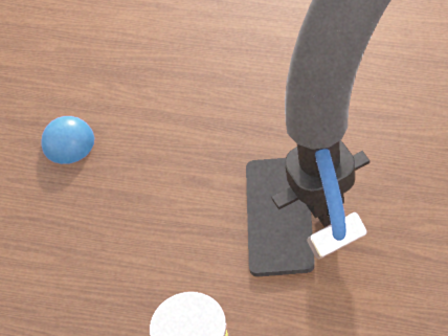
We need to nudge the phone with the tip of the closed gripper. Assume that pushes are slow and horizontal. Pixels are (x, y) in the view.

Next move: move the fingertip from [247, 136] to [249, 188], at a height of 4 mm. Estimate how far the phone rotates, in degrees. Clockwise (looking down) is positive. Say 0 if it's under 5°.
-12
